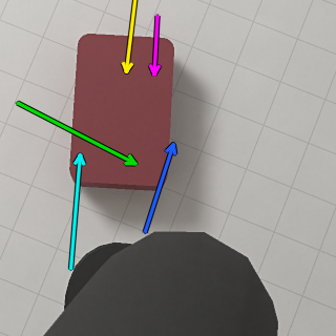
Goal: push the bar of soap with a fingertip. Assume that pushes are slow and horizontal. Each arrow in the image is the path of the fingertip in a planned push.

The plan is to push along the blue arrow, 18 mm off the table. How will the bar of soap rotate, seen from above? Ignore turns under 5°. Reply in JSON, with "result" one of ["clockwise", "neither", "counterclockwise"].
{"result": "counterclockwise"}
